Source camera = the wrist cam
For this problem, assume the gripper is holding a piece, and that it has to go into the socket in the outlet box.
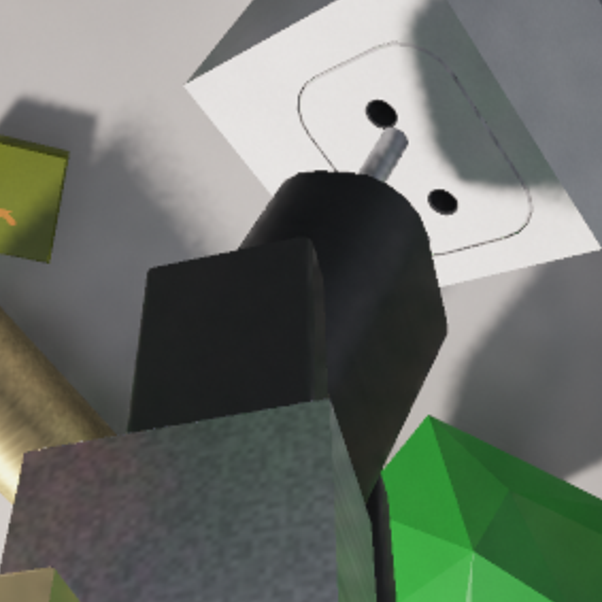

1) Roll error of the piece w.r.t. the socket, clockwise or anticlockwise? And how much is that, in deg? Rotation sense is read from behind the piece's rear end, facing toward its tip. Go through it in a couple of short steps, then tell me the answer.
Across its tip, its midline runs from [396, 188] to [420, 189]
Matched to the socket, that would run from [398, 193] to [418, 185]
So it's rolled about 23° clockwise
=> 23 degrees clockwise

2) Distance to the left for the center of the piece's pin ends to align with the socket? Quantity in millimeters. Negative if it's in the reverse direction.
1.8

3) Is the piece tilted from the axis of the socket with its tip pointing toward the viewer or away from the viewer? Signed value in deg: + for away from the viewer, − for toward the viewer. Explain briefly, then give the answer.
If it were straight, the piece would be seen about 47° from end-on
It's seen about 44° from end-on
Its rear end leans 47 - 44 = 3° toward the viewer, so its tip points away from the viewer
=> 3

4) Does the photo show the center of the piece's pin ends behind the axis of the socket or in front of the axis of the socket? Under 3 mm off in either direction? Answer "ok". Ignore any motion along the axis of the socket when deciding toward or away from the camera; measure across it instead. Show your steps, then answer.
Tip at [408, 189], socket at [412, 159]
Gap along the axis ≈ 11.7 mm
Pushed straight in, it lands at [435, 142]
Its miss has a component of 26.4 px toward the viewer
Scale that way ≈ 4.53 px/mm
Offset = 26.4 / 4.53 = 5.8 mm
=> in front

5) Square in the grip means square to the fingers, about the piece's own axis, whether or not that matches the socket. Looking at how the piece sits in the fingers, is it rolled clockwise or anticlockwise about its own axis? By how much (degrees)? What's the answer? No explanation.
2 degrees anticlockwise

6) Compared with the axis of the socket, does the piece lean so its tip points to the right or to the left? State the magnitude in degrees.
1 degree left

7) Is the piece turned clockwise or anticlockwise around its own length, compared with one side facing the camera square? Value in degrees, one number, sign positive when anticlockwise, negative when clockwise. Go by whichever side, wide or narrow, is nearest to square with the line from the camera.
35
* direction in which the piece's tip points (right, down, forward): [0.42, -0.75, 0.51]
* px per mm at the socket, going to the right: 6.0
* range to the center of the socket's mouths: 17.9 cm
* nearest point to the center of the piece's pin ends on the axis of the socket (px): [385, 205]
